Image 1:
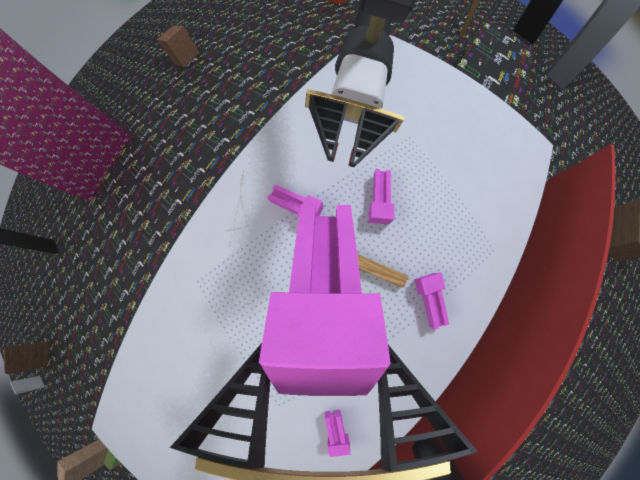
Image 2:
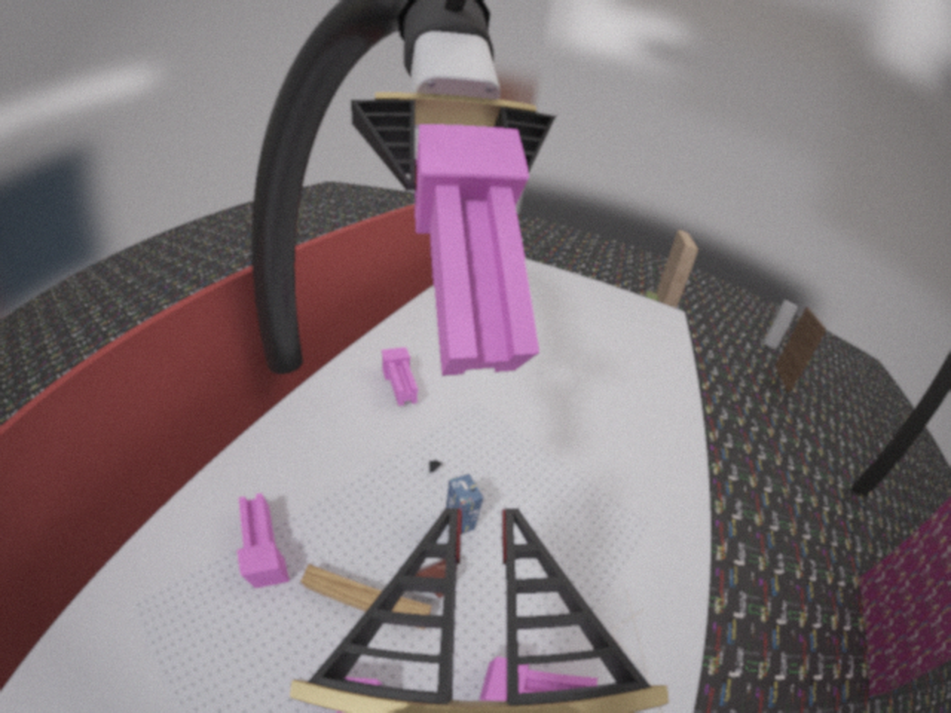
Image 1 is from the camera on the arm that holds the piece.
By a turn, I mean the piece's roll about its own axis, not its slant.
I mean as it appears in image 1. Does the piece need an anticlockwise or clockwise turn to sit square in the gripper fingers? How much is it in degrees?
Anticlockwise, 2°

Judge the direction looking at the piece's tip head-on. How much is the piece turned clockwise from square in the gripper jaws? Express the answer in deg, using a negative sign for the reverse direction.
-2

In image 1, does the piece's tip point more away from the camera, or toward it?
Away

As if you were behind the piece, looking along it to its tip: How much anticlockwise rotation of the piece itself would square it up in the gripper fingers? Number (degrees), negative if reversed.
2

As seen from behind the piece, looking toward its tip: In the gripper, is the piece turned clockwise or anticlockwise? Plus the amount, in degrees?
Clockwise, 2°
